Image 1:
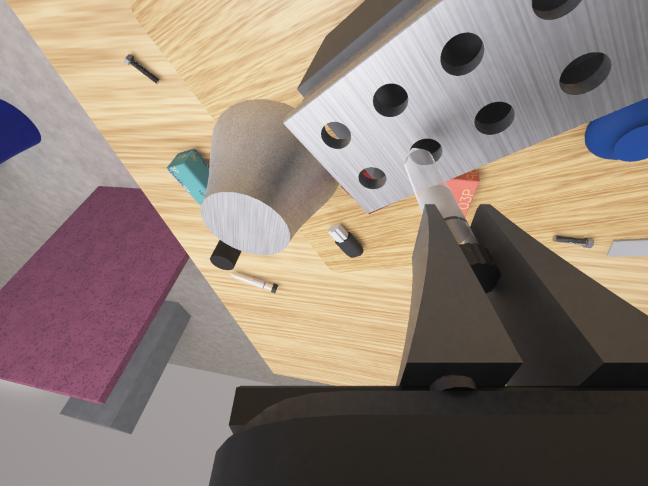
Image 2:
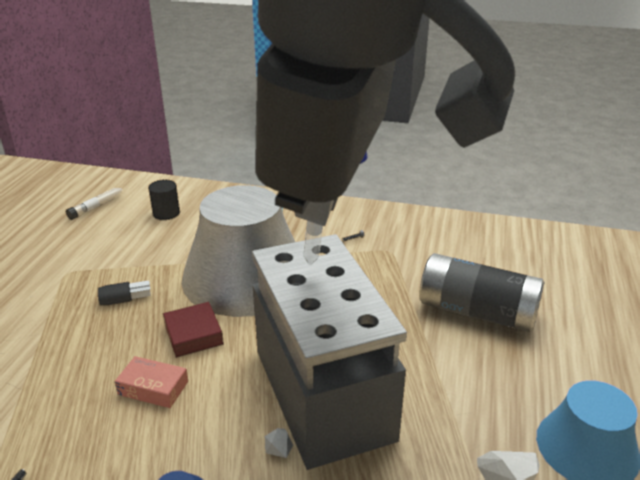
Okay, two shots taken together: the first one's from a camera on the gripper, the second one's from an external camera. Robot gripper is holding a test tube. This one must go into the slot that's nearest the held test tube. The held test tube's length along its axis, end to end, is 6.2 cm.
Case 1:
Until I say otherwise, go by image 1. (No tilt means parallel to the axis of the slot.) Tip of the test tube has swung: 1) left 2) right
1
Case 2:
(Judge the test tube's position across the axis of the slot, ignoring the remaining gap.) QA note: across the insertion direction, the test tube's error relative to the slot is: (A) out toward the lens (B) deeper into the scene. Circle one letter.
A
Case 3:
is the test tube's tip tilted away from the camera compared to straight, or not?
yes
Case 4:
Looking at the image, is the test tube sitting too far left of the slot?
Yes
